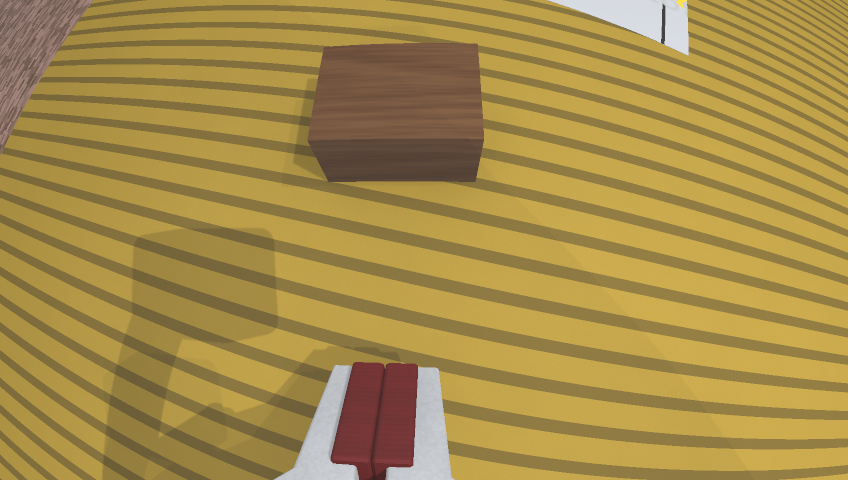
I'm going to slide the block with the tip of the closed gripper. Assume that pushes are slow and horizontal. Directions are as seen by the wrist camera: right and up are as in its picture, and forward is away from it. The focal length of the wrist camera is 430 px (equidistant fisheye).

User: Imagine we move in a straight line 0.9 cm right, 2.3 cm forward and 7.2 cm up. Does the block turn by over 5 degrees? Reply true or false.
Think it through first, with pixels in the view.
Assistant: The push goes from [387, 391] to [427, 96].
In the view, it goes mostly up.
The center of mass is at [400, 112]. Projected to the push's height, it's at [398, 98].
The push's line passes right of the center of mass.
Pushing up, right of the center of mass, turns it counterclockwise.
Answer: true
